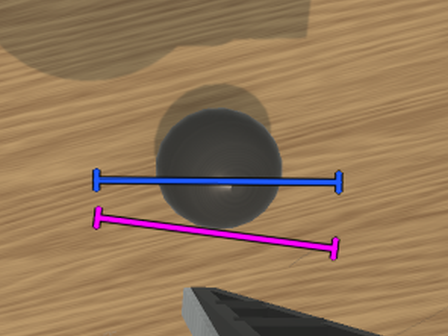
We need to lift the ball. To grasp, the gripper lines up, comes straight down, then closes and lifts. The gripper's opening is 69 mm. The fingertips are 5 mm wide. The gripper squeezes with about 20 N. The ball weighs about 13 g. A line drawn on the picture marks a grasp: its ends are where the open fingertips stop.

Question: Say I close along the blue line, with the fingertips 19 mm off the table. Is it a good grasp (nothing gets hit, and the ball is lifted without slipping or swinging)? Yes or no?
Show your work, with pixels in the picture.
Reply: Open fingertips: (96, 180) and (338, 182)
Way in: clear.
The fingers overlap it by 15 mm from their tips.
Width at the pads: 33 mm
Once gripped, the pads press on it about 10° from head-on.
Weight: about 13 g
Center of mass: (217, 168), 3 mm horizontally from the middle of where it's gripped
The pads can hold that.
Answer: Yes
